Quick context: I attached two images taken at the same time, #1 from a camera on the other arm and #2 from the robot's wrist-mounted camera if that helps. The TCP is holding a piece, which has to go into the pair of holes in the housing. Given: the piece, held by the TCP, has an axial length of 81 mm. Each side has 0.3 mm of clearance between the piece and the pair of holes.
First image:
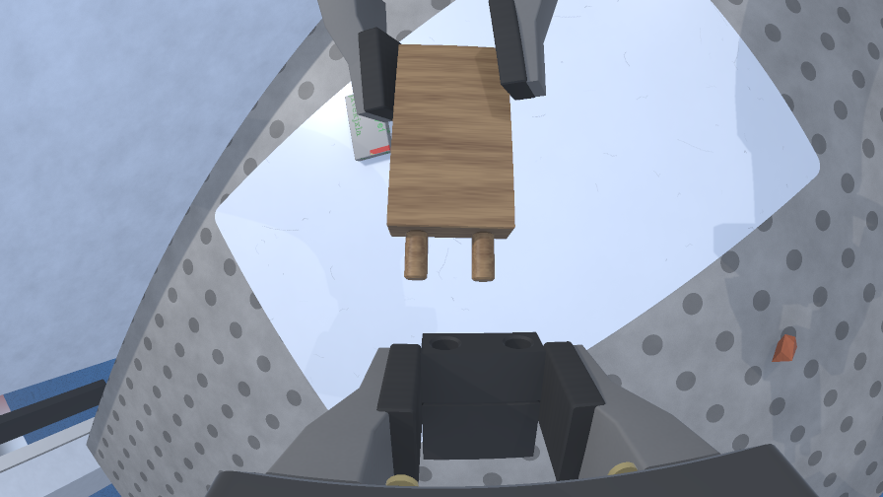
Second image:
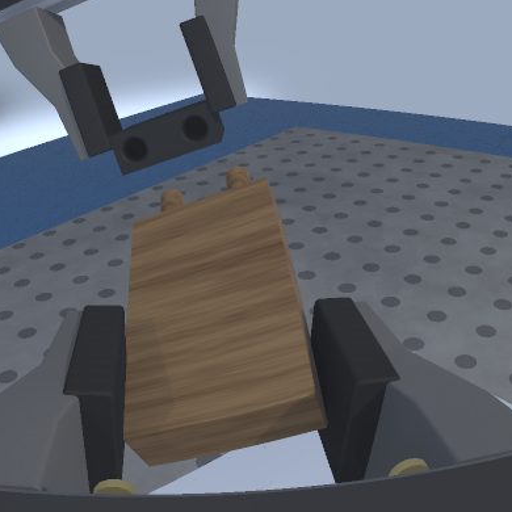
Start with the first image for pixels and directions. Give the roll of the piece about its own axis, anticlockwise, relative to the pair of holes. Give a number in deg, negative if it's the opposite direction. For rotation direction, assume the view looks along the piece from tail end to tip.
1
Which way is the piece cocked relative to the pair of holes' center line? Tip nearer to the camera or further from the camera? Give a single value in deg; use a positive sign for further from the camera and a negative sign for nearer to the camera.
-25
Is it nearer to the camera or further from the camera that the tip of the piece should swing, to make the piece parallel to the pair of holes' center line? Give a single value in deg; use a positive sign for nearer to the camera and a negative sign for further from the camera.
-25
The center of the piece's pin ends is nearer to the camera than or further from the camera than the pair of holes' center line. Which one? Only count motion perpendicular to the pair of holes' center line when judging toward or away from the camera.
Further
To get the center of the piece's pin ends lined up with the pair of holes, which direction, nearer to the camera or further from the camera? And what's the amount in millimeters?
Nearer, 15.3 mm
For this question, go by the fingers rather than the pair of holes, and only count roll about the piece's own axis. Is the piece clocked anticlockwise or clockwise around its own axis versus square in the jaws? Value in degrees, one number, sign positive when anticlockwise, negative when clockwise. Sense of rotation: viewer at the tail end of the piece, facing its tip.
22
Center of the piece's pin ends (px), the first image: [449, 280]
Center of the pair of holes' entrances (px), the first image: [482, 342]
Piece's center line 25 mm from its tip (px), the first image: [450, 200]
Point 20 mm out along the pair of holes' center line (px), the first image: [484, 273]
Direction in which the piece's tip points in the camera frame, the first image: [-0.02, 0.98, -0.21]
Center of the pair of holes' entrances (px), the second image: [164, 139]
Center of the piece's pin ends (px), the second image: [204, 186]
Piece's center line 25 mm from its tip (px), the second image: [209, 243]
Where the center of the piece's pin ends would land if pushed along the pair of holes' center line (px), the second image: [207, 177]
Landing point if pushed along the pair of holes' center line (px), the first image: [449, 321]
